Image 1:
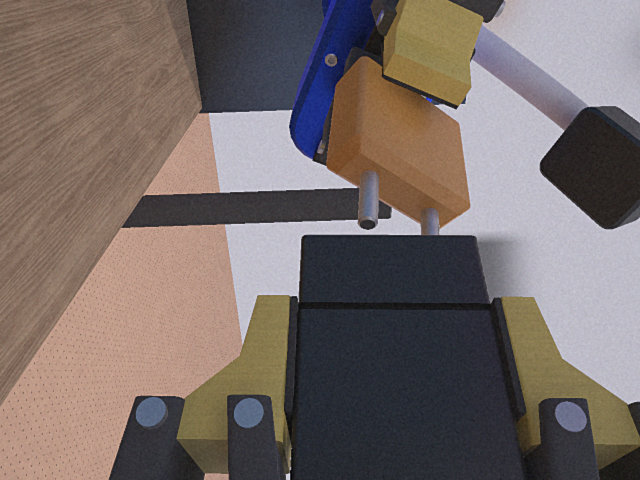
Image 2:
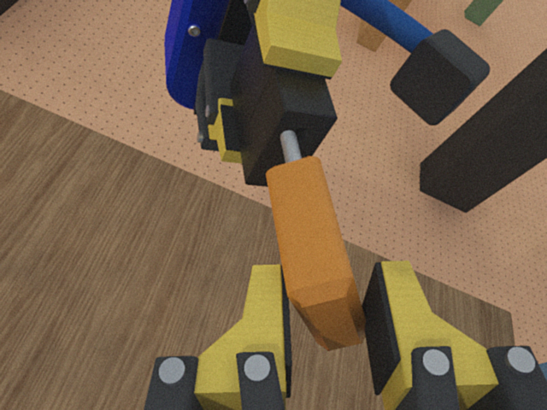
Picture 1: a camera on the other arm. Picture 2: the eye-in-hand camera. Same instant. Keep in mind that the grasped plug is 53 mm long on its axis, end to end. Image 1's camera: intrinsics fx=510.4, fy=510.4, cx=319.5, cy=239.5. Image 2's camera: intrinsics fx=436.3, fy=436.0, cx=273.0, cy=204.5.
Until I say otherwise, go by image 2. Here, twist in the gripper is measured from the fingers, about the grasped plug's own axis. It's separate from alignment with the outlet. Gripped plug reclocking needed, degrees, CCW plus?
-14°

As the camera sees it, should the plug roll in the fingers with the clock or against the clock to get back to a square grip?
with the clock
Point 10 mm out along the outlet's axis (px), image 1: x=382, y=221
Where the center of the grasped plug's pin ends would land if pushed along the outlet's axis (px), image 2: x=292, y=146
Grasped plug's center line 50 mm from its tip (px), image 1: x=398, y=107
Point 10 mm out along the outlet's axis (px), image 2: x=294, y=180
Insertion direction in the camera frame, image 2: [-0.16, -0.84, 0.52]
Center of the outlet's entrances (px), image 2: x=288, y=154

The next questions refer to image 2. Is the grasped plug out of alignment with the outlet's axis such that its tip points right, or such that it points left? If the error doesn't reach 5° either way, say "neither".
neither
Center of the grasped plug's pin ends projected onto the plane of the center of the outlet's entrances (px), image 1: x=402, y=257
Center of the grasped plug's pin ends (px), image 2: x=295, y=156

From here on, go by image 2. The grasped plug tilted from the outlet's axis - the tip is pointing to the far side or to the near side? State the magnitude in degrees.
Far side, 5°

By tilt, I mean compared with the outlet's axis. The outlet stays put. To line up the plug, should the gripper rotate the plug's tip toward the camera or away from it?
Rotate the tip 5° toward the camera.
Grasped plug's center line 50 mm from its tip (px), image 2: x=333, y=316
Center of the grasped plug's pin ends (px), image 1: x=401, y=243

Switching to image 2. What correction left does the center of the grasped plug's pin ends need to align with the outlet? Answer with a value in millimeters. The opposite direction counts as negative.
1.9

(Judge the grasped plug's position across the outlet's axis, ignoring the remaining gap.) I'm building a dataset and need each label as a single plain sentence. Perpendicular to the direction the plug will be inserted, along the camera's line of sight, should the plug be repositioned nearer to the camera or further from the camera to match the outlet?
It should be repositioned further from the camera.

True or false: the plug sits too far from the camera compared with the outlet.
False

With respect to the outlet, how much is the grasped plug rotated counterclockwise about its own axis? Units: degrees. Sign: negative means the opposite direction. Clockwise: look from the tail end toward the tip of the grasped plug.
36
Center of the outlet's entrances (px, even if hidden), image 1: x=385, y=257
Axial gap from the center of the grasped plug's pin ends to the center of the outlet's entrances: 3.8 mm
